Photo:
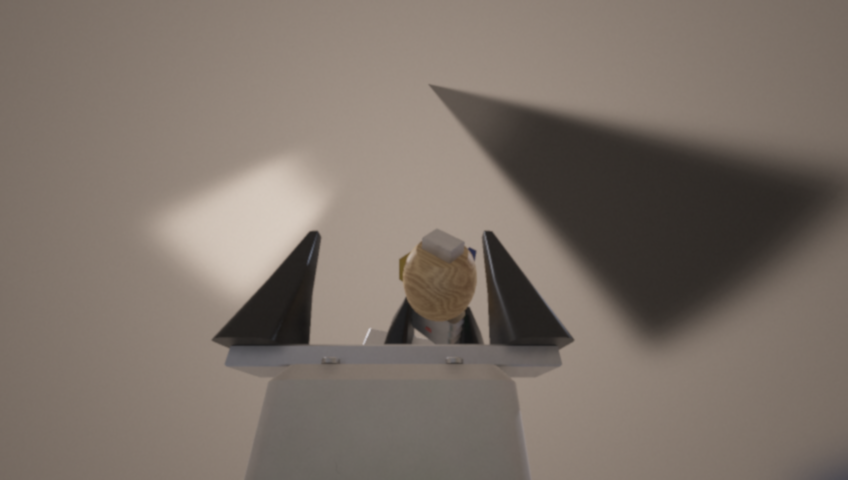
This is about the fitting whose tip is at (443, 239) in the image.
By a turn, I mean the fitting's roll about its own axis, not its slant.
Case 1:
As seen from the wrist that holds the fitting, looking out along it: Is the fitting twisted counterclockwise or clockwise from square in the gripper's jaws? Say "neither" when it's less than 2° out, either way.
counterclockwise

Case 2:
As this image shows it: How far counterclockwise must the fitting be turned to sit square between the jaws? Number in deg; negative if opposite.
29

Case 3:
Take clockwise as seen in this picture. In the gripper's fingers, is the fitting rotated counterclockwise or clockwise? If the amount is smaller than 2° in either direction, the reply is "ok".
clockwise
